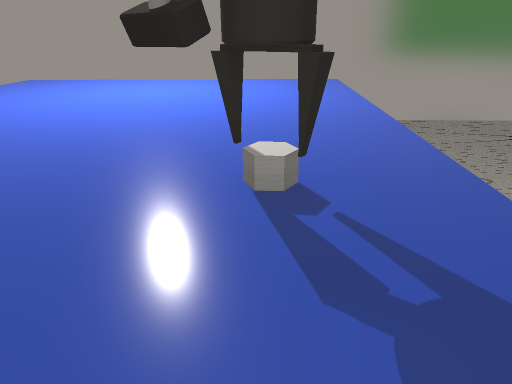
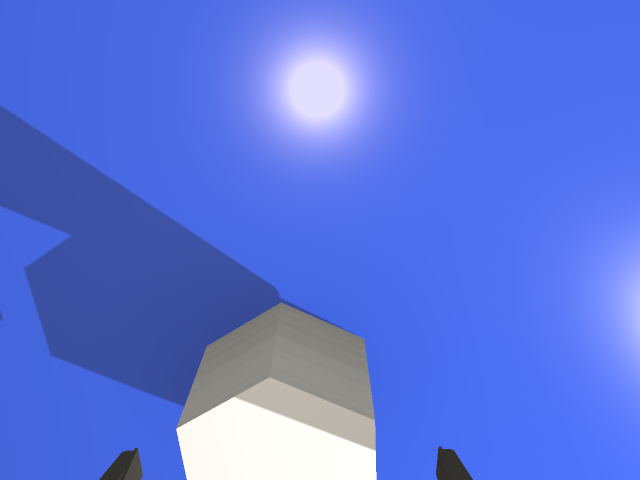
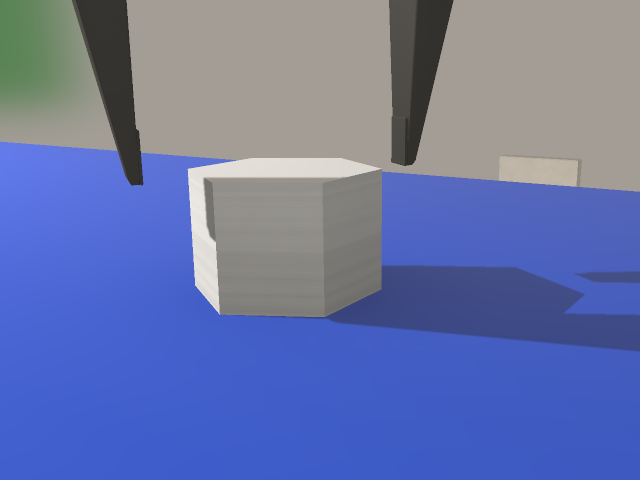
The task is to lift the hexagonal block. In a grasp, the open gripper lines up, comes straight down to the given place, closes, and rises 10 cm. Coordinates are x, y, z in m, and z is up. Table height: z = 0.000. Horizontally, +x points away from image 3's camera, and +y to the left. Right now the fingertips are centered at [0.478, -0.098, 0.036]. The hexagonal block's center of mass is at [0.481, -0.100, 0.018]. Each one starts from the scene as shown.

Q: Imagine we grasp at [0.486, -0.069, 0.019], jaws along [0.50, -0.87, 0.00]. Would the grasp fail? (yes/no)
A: yes

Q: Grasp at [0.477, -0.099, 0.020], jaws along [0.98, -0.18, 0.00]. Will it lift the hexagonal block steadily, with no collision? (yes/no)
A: yes

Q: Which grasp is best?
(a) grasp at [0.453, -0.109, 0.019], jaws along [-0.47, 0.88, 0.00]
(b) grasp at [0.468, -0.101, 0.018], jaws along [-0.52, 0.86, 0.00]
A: (b)

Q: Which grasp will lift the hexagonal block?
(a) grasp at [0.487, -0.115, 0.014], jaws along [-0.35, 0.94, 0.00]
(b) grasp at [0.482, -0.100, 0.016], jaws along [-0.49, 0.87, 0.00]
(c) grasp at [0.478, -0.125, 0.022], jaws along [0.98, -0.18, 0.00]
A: (b)

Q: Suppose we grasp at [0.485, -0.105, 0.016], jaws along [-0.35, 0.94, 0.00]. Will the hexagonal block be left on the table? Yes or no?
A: No

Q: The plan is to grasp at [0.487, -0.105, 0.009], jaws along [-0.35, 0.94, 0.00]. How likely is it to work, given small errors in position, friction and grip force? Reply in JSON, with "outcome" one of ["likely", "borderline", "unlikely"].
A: {"outcome": "likely"}
